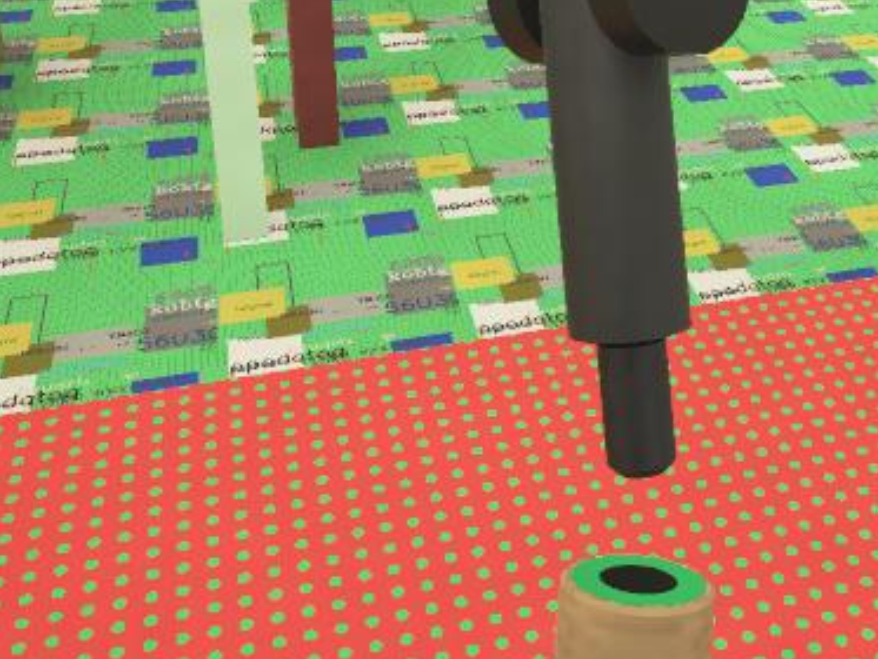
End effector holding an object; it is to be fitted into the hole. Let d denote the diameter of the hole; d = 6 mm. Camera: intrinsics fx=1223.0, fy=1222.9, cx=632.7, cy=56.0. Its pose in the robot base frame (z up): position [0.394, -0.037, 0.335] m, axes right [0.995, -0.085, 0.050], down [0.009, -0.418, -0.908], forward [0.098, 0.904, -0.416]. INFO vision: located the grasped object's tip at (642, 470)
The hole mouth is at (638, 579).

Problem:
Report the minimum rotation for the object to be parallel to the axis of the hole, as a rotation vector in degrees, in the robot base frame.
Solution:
[-2, 9, -5]

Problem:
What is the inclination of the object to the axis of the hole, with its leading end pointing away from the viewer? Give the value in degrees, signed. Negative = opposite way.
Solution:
3

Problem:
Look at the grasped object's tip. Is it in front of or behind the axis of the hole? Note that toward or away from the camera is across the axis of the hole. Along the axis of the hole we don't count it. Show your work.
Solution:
Leading end at (642, 470), hole at (638, 579)
Gap along the axis ≈ 7.7 mm
Pushed straight in, it lands at (634, 571)
Its miss has a component of 8.2 px away from the viewer
Scale that way ≈ 4.67 px/mm
Offset = 8.2 / 4.67 = 1.8 mm
=> Behind

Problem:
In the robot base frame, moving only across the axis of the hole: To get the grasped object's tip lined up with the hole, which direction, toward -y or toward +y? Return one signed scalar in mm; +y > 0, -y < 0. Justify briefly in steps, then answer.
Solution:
Move to the right ≈ 0.4 mm, along [0.99, -0.15, -0.01]
Move away from the viewer ≈ -1.7 mm, along [0.13, 0.87, -0.47]
y: 0.4 × -0.15 + -1.7 × 0.87 = -1.5 mm
=> -1.5

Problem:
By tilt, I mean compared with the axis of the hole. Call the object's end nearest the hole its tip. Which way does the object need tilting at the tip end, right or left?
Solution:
Left

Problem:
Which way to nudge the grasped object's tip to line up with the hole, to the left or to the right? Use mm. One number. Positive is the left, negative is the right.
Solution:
-0.4

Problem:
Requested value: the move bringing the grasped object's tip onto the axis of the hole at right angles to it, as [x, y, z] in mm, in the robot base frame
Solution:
[0.1, -1.6, 0.8]
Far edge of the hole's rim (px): (639, 565)
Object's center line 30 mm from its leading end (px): (608, 87)
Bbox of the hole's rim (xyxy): [599, 565, 677, 594]
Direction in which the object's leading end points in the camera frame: [0.09, 1.00, -0.02]
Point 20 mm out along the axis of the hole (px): (660, 315)
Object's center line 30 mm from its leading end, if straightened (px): (674, 87)
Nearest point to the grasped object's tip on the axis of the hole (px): (646, 477)
